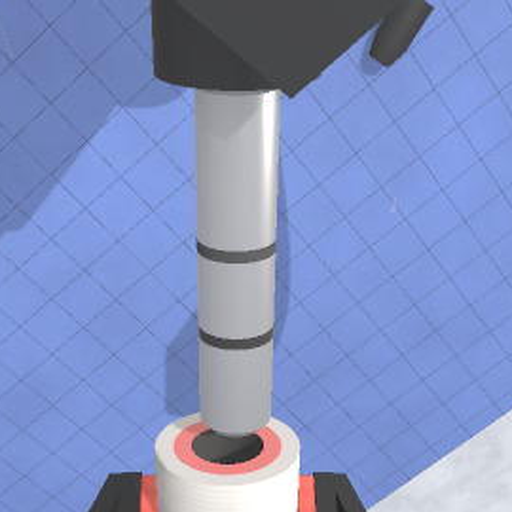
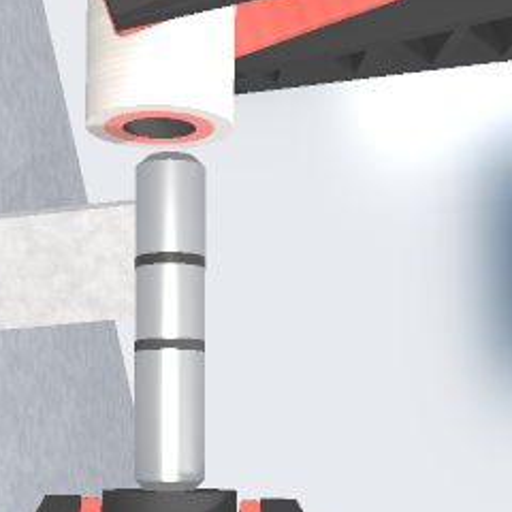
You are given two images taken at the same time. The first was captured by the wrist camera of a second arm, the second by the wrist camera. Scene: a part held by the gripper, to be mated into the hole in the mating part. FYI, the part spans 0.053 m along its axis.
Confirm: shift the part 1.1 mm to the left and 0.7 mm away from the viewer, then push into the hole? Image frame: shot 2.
Yes. It's already straight, so go ahead.
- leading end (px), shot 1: (235, 423)
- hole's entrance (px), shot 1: (227, 445)
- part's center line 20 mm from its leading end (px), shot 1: (236, 206)
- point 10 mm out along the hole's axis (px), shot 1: (227, 347)
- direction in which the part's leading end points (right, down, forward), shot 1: [0.00, 0.84, 0.55]
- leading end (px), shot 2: (170, 158)
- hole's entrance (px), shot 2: (159, 128)
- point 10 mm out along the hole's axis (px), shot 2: (157, 238)
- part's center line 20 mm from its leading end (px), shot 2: (169, 380)
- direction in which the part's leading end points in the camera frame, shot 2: [0.00, -1.00, -0.02]
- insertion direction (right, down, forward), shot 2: [0.02, -1.00, -0.02]
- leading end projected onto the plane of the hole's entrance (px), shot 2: (171, 125)
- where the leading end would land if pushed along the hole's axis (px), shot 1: (235, 451)
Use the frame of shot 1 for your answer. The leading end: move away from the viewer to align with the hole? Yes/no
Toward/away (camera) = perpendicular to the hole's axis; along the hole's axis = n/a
yes
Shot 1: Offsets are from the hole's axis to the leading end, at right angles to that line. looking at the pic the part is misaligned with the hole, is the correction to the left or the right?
to the left
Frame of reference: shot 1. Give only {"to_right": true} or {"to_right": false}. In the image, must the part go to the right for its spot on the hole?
{"to_right": false}
